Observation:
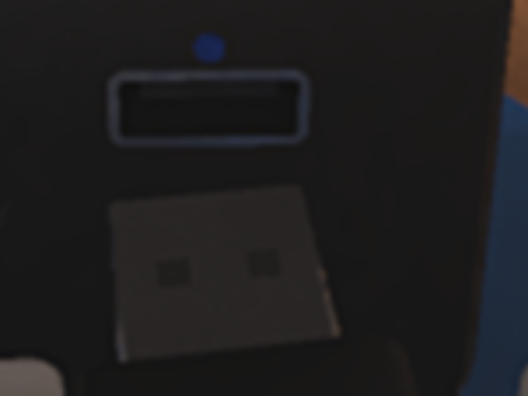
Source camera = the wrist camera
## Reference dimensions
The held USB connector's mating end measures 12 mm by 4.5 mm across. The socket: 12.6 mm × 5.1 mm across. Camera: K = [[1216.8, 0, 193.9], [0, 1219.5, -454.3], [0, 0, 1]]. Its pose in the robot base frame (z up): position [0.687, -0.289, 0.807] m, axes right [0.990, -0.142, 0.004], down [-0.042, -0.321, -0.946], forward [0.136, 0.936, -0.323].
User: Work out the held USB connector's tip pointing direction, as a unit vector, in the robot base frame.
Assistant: [0.02, 1.00, -0.03]
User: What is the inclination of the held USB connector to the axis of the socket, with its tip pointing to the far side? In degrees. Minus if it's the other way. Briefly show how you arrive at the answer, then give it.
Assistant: If it were straight, the held USB connector would be seen about 48° from end-on
It's seen about 46° from end-on
Its back end leans 48 - 46 = 2° to the near side, so its tip points to the far side
=> 2
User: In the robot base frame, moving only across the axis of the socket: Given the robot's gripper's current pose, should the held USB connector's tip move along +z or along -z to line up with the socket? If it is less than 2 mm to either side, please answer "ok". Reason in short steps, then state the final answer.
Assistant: Move right ≈ 0.5 mm, along [0.99, -0.12, 0.04]
Move to the far side ≈ -0.8 mm, along [0.04, 0.00, -1.00]
z: 0.5 × 0.04 + -0.8 × -1.0 = 0.8 mm
=> ok
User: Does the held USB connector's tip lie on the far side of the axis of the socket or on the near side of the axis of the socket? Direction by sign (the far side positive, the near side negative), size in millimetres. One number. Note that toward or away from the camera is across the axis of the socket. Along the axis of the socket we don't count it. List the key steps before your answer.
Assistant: Tip at (206, 218), socket at (208, 108)
Gap along the axis ≈ 8.3 mm
Pushed straight in, it lands at (202, 118)
Its miss has a component of 9.6 px to the far side
Scale that way ≈ 11.48 px/mm
Offset = 9.6 / 11.48 = 0.8 mm
=> 0.8
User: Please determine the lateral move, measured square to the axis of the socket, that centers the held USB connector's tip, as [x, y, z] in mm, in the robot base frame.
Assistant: [0.4, -0.1, 0.8]
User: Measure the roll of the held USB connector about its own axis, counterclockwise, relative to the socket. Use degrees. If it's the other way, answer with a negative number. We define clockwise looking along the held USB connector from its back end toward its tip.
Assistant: 0
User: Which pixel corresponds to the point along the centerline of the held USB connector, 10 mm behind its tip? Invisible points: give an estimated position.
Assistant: (229, 366)
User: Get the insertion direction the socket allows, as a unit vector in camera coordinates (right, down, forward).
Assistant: [-0.02, -0.32, 0.95]
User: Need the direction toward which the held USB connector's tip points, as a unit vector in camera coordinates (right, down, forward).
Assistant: [-0.12, -0.29, 0.95]
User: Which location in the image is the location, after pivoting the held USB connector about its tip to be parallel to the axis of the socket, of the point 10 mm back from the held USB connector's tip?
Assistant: (211, 372)
